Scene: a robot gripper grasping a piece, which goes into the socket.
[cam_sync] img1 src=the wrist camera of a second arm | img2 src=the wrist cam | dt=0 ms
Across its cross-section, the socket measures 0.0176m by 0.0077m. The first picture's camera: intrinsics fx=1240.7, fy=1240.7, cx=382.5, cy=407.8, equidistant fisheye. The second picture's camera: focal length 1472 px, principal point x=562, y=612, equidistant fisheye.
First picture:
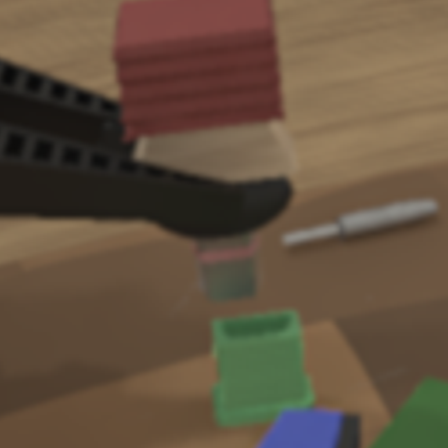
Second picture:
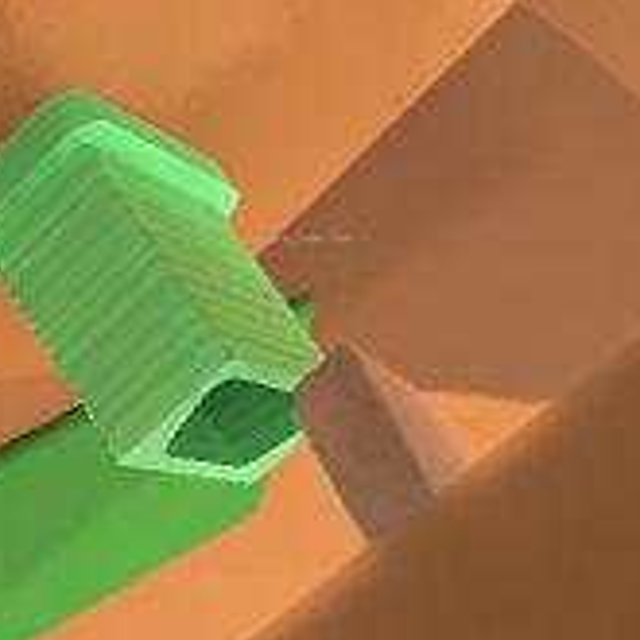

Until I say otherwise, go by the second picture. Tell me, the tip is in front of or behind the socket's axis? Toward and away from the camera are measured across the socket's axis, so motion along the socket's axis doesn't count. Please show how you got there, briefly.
The second picture: tip at x=350, y=388, socket at x=244, y=426
The first picture: tip at x=232, y=293, socket at x=256, y=326
Let g be the gap along the axis, d the offset away from the second picture's camera, and s the offset to the right in the second picture
s ≈ 7.2 mm
In the second picture it looks 1.9 mm out along the axis: 0.94 g + 0.35 d - 0.01 s = 1.9
In the first picture it looks -5.0 mm across the axis (right is positive): 0.98 d + 0.2 s = -5.0
Solving: g = 4.5 mm, d = -6.6 mm
Answer: In front
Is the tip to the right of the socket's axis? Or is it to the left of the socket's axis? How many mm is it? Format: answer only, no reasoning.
7.2 mm right
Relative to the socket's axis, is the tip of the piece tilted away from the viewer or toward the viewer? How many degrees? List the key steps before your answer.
Tip at x=350, y=388
10 mm back along its center line: x=426, y=517
If it were straight, that would be at x=439, y=510
The difference has a component of 0.9 px toward the viewer
At about 3.75 px/mm, that's 0.9 / 3.75 = 0.2 mm
Its back end leans asin(0.2 / 10) = 1° that way, so its tip points away from the viewer
Answer: 1° away
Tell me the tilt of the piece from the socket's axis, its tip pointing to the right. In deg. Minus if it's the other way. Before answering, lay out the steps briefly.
Tip at x=350, y=388
10 mm back along its center line: x=426, y=517
If it were straight, that would be at x=439, y=510
The difference has a component of 14.8 px to the left
At about 16.05 px/mm, that's 14.8 / 16.05 = 0.9 mm
Its back end leans asin(0.9 / 10) = 5° that way, so its tip points to the right
Answer: 5
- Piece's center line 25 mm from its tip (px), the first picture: x=219, y=206
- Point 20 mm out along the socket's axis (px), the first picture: x=250, y=253
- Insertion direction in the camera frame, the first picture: [0.01, 0.80, 0.60]
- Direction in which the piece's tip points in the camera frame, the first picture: [0.05, 0.74, 0.67]
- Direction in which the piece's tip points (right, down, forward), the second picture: [-0.51, -0.85, 0.16]
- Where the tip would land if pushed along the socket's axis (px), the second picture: x=311, y=334
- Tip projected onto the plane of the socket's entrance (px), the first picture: x=234, y=309
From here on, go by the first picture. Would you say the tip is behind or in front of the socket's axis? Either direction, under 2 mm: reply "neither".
Behind
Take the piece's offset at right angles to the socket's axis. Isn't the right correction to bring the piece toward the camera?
Yes
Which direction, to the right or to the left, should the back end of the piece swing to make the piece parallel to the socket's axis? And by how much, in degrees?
2° right
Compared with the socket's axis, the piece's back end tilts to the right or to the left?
Left
